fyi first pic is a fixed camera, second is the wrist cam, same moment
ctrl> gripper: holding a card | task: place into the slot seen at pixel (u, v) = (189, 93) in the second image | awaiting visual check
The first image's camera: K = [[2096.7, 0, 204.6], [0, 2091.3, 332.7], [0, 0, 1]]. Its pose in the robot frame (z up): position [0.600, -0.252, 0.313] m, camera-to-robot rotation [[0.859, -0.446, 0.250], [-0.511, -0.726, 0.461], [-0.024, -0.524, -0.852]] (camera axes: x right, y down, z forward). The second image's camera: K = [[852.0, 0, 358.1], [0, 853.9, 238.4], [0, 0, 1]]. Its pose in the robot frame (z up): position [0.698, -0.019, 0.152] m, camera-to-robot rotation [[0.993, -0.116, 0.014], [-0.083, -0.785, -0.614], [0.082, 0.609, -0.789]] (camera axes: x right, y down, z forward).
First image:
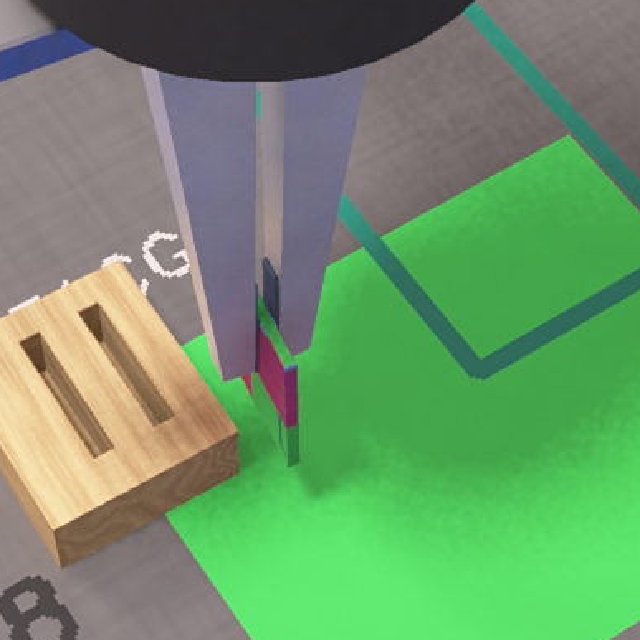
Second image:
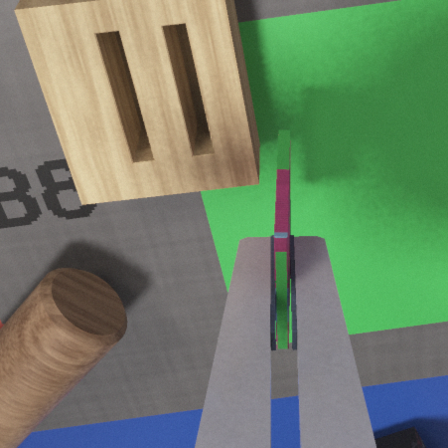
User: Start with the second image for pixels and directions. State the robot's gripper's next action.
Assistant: Twist the card 7.1° counterclockwise, as seen from its rear end. Shift the card 18 mm left and 16 mm to the near side. Then slide it straight in.
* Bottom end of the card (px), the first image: x=262, y=406
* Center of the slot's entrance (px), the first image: x=125, y=362
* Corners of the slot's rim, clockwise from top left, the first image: x=77, y=312, x=98, y=301, x=175, y=415, x=154, y=426
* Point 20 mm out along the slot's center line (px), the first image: x=118, y=298
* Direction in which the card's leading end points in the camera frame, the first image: [0.05, 0.51, 0.86]
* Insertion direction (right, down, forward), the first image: [0.02, 0.52, 0.85]
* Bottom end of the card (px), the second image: x=285, y=184
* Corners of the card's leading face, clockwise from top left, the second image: x=278, y=129, x=290, y=129, x=291, y=234, x=280, y=234
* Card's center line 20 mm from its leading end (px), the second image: x=283, y=249
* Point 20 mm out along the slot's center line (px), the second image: x=180, y=153
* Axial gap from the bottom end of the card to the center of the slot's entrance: 2 mm
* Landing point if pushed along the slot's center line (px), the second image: x=284, y=177
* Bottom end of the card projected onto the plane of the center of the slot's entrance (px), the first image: x=262, y=413
